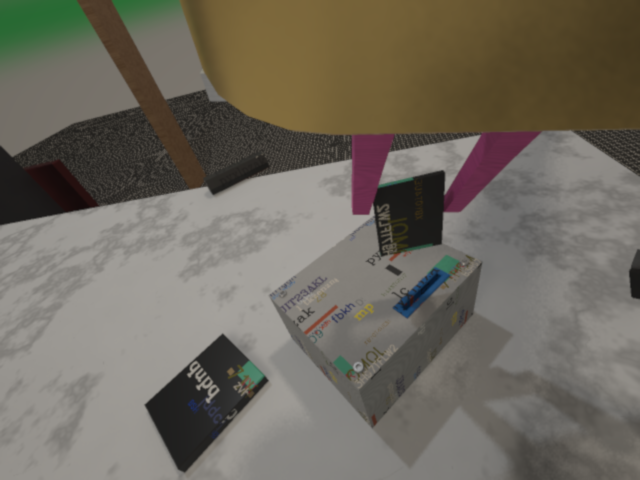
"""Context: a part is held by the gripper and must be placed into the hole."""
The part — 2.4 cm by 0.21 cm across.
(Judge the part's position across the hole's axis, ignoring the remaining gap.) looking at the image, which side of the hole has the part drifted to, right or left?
left
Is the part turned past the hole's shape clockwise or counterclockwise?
clockwise
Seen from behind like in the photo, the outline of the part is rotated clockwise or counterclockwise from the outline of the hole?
clockwise
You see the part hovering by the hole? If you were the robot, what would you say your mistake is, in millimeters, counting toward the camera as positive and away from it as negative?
-3.0 mm
